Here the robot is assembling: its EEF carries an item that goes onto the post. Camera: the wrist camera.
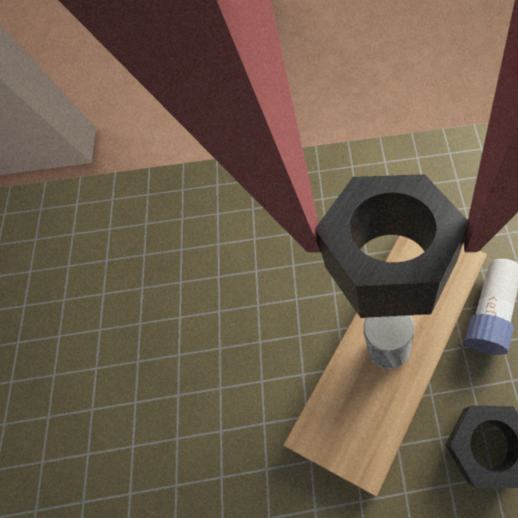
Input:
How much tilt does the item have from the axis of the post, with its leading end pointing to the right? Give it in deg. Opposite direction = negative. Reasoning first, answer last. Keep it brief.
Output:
Leading end at (391, 264)
20 mm back along its center line: (393, 226)
If it were straight, that would be at (391, 232)
The difference has a component of 1.6 px to the right
At about 3.51 px/mm, that's 1.6 / 3.51 = 0.5 mm
Its rear end leans asin(0.5 / 20) = 1° that way, so its leading end points to the left
=> -1

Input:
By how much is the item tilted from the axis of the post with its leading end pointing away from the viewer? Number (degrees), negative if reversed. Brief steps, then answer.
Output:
If it were straight, the item would be seen about 27° from end-on
It's seen about 33° from end-on
Its rear end leans 33 - 27 = 6° away from the viewer, so its leading end points toward the viewer
=> -6

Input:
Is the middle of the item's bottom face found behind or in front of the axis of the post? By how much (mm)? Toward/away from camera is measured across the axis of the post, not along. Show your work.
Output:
Leading end at (391, 264), post at (388, 326)
Gap along the axis ≈ 47.2 mm
Pushed straight on, it lands at (392, 311)
Its miss has a component of 14.8 px away from the viewer
Scale that way ≈ 2.08 px/mm
Offset = 14.8 / 2.08 = 7.1 mm
=> behind, 7.1 mm
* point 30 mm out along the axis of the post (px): (388, 302)
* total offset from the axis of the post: 7.3 mm
